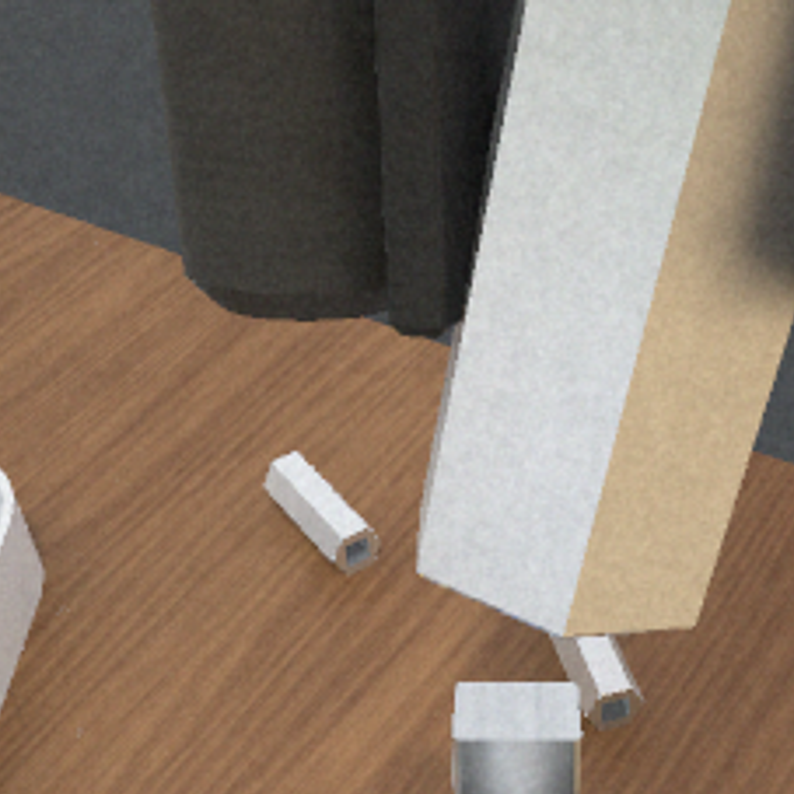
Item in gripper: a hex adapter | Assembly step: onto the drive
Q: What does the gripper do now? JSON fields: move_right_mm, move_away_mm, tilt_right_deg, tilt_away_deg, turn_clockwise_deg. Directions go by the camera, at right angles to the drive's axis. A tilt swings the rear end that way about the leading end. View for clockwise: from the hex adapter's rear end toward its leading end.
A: {"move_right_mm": -1.7, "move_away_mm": 0.3, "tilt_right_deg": -13, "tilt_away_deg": 1, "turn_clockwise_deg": 2}

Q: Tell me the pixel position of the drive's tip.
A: (517, 709)

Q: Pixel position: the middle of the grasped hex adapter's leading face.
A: (552, 572)

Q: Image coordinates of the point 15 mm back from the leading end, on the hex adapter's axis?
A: (635, 240)

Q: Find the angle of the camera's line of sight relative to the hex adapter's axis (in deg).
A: 67.9

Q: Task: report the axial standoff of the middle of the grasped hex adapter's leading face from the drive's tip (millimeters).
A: 7.5

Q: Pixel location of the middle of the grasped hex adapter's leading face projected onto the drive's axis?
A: (516, 569)

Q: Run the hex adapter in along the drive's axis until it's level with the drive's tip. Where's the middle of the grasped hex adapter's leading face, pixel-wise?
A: (550, 712)
